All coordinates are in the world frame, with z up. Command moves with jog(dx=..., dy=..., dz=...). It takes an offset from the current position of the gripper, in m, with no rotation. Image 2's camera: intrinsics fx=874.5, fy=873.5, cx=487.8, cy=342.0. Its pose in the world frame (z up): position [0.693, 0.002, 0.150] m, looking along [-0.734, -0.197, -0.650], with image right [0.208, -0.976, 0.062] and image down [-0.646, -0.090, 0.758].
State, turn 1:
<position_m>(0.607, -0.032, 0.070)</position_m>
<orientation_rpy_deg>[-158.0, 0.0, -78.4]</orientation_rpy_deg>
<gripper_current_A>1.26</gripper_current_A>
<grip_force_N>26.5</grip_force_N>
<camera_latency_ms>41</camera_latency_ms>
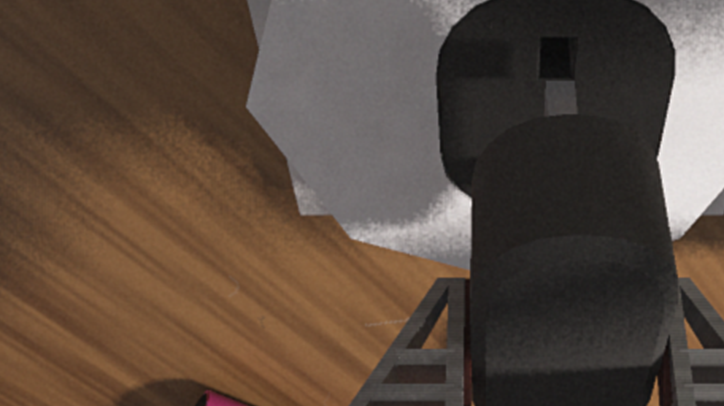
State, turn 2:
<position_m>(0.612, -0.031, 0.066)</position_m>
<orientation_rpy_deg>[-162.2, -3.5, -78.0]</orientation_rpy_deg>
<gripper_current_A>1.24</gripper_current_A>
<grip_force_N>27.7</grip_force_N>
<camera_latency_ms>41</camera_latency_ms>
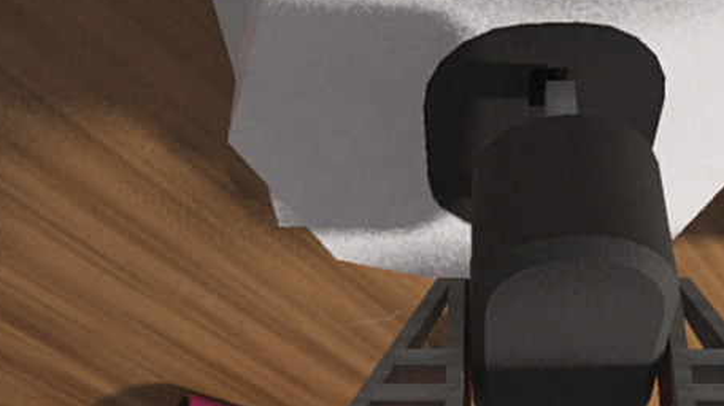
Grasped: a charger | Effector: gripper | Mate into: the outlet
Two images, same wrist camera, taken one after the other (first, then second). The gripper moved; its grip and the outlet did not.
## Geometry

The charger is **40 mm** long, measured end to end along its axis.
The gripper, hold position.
jog(dx=0.000, dy=0.000, dz=0.000)
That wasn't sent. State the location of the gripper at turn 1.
(0.607, -0.032, 0.070)
